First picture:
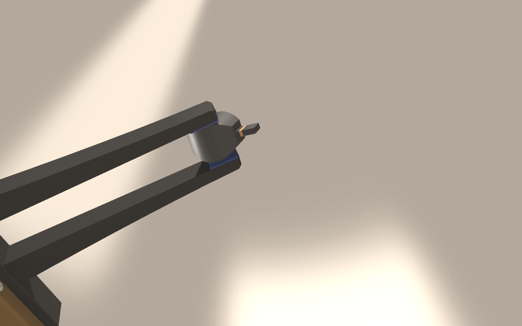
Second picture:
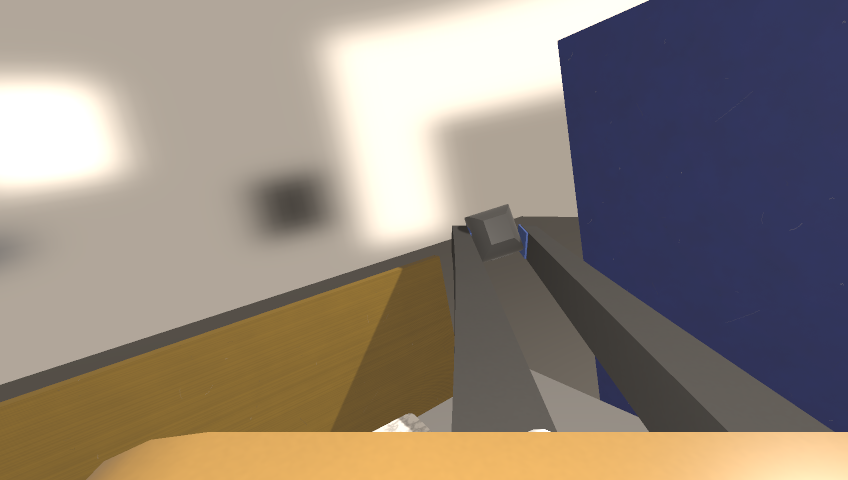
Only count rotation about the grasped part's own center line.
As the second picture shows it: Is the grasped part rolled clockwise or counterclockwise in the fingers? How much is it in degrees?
Counterclockwise, 18°

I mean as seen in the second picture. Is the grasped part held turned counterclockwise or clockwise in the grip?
Counterclockwise
